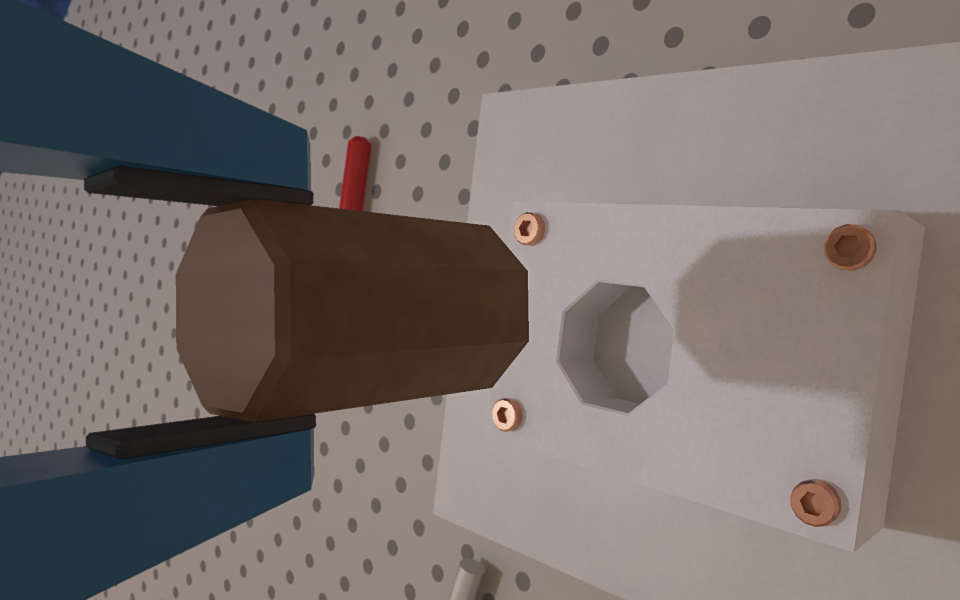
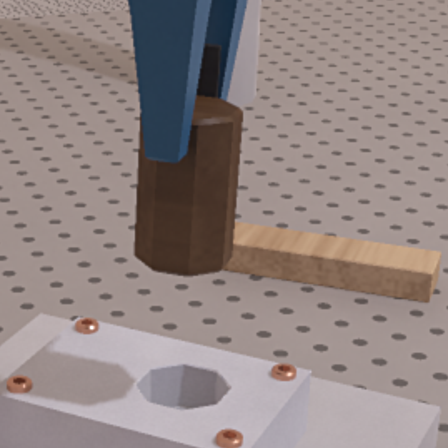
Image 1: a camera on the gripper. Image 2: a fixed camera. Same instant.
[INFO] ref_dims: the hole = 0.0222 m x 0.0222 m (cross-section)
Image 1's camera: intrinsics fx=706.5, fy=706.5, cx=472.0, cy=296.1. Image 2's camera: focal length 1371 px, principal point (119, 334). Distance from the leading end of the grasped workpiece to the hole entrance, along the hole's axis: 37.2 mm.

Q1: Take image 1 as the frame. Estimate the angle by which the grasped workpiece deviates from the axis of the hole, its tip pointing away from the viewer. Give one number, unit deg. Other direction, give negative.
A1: -0.8

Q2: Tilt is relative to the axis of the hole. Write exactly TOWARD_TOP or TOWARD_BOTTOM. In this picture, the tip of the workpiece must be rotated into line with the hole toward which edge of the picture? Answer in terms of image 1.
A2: TOWARD_BOTTOM

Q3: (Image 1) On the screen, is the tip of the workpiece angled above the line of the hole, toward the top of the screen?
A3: Yes

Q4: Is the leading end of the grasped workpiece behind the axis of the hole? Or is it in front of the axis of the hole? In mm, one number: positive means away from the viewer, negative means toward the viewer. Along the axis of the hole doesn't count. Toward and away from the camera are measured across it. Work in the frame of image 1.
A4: +0.6
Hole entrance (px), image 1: (611, 346)
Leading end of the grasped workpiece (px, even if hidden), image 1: (471, 306)
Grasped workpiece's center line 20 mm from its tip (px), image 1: (357, 308)
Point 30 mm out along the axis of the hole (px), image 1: (505, 345)
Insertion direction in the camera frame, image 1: [0.66, 0.05, 0.75]
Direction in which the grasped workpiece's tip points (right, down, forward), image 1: [0.68, 0.00, 0.74]
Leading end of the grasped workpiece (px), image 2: (182, 259)
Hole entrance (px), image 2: (182, 385)
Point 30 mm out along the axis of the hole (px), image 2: (186, 278)
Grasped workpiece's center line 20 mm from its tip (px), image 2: (187, 179)
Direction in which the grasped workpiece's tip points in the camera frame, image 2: [-0.04, 0.91, 0.42]
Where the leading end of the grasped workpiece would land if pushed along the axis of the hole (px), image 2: (178, 395)
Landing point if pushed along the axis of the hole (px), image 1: (609, 315)

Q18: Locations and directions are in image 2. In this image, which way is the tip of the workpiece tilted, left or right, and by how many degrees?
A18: Left, 1.7 degrees

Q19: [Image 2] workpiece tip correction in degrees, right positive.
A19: 1.7
